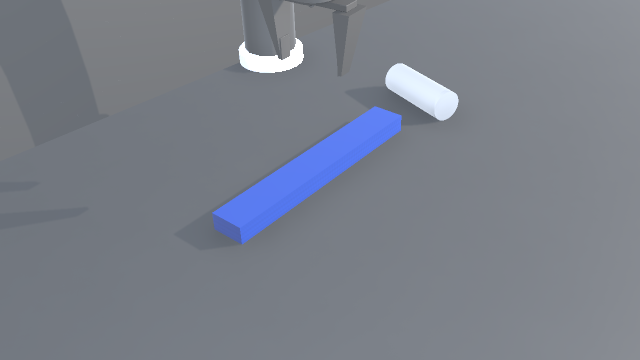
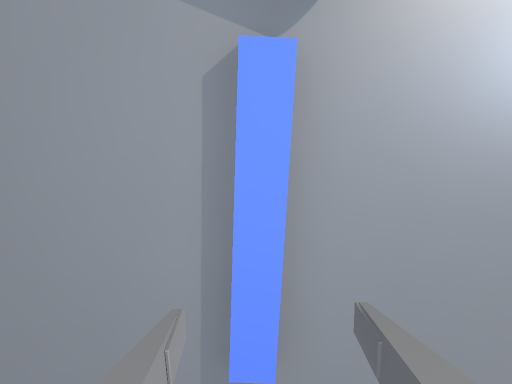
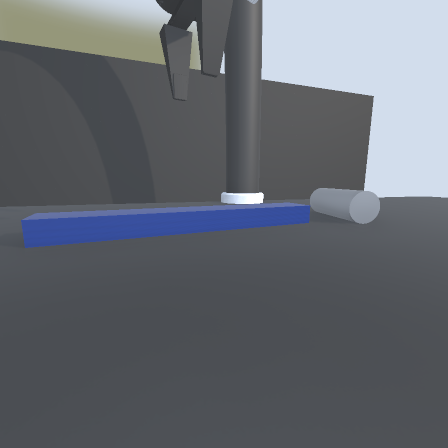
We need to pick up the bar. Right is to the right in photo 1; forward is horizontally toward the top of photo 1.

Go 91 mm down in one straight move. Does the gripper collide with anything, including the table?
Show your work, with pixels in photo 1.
Path of the gripper's tip: (313, 65) to (316, 146)
Height above the table: 126 mm to 35 mm
Nothing is in the way.
Answer: No
